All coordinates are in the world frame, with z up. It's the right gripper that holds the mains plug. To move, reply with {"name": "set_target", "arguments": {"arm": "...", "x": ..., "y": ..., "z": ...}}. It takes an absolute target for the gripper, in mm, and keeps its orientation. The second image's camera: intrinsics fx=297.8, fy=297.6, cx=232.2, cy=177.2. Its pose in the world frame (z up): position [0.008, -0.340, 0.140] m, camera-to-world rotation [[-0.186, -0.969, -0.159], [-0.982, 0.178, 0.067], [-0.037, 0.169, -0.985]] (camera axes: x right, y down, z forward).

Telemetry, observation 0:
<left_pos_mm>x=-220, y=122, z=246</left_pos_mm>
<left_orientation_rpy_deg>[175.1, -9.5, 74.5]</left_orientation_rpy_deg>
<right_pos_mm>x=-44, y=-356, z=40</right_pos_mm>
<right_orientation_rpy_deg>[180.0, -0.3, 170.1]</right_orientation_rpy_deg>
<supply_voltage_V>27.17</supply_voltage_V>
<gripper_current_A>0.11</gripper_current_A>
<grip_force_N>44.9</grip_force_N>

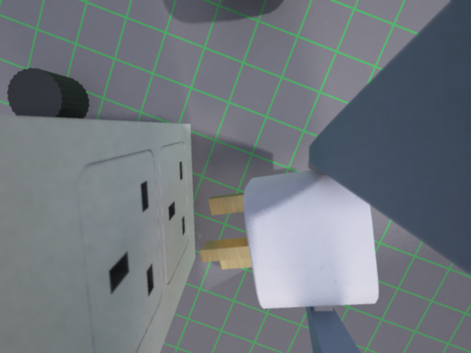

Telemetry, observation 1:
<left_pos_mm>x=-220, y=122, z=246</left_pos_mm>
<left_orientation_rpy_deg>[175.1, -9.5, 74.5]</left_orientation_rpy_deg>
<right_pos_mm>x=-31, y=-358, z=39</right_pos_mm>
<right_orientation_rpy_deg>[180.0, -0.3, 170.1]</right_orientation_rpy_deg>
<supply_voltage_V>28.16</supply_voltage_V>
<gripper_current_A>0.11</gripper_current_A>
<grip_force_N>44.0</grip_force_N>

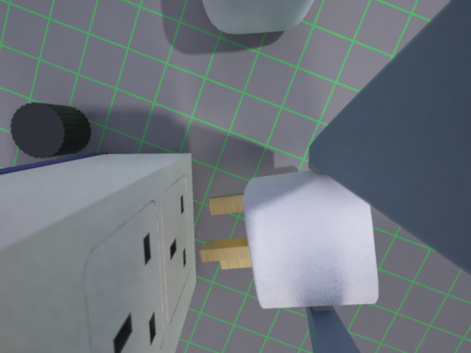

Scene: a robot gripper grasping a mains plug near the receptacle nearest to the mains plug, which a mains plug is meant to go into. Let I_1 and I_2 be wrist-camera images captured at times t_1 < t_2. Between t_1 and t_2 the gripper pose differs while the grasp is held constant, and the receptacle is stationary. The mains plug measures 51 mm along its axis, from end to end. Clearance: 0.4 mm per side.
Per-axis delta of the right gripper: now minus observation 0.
x=13, y=-2, z=-1
